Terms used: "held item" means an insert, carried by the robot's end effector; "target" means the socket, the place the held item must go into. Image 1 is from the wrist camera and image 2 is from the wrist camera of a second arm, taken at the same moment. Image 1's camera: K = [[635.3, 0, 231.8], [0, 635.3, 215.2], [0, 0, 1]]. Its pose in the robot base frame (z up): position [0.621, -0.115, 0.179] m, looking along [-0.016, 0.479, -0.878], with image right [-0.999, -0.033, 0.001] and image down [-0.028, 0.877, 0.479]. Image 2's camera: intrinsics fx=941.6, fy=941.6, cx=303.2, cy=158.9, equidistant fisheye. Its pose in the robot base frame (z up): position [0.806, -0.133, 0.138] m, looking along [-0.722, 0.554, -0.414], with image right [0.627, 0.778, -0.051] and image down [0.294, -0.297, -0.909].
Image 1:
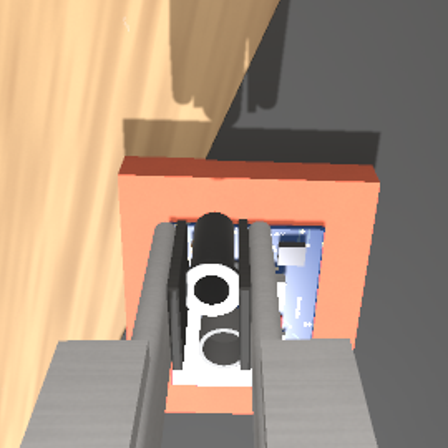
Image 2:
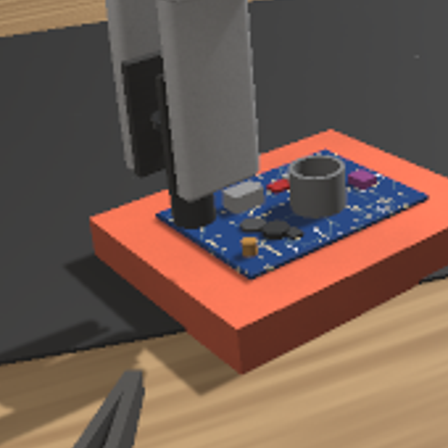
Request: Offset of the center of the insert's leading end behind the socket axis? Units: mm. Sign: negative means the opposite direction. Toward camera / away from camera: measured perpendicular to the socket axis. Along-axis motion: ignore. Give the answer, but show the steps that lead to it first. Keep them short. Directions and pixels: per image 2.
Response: Image 2: tip at [194, 218], socket at [316, 166]
Image 1: tip at [214, 229], socket at [224, 349]
Let g be the gap along the axis, d the offset away from image 2's camera, and s the offset to the right in image 2
s ≈ -33.3 mm
In image 2 it looks -11.5 mm out along the axis: 0.91 g + 0.42 d + 0.03 s = -11.5
In image 1 it looks -3.1 mm across the axis (right is positive): 0.82 d - 0.58 s = -3.1
Solving: g = 1.1 mm, d = -27.3 mm
So: -27.3

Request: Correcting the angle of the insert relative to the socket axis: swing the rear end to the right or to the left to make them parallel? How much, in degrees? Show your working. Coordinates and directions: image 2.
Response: Tip at [194, 218]
10 mm back along its center line: [190, 183]
If it were straight, that would be at [190, 183]
The difference has a component of 0.0 px to the right
At about 4.02 px/mm, that's 0.0 / 4.02 = 0.0 mm
Its rear end leans asin(0.0 / 10) = 0° that way
So: 0 deg
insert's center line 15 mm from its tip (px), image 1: [213, 259]
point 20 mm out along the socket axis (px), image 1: [223, 396]
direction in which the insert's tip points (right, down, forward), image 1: [0.00, -0.48, 0.88]
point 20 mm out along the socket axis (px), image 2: [313, 100]
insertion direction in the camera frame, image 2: [0.05, 0.91, 0.41]
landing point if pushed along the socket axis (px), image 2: [194, 222]
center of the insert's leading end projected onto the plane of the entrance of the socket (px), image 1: [214, 227]
